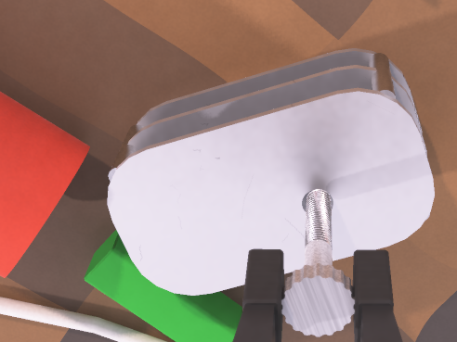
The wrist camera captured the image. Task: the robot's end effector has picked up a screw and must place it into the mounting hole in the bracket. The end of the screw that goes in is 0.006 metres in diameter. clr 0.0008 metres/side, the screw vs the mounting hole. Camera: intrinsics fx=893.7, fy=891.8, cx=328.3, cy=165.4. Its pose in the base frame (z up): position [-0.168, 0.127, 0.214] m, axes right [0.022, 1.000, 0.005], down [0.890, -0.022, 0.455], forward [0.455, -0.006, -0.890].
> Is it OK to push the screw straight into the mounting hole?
Not yet. Shift the screw 0.0024 m away from the viewer. Then guide it straight in.
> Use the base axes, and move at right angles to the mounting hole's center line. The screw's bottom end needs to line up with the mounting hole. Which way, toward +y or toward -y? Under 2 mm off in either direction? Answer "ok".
ok
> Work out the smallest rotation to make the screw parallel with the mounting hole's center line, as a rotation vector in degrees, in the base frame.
[0, 0, 0]
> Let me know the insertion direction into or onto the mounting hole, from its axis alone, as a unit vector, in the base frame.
[0.00, 0.00, -1.00]
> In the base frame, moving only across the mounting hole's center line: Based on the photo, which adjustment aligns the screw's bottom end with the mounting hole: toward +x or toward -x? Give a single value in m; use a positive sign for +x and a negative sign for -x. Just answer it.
0.0024
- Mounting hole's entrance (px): (317, 203)
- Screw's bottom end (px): (318, 199)
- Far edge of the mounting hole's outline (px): (317, 217)
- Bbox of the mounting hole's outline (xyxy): [301, 189, 333, 216]
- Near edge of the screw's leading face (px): (318, 188)
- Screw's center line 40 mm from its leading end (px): (318, 299)
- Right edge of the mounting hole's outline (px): (333, 203)
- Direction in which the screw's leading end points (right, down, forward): [-0.01, -0.46, 0.89]
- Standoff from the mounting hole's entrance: 0.0024 m
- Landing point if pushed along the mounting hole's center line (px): (318, 194)
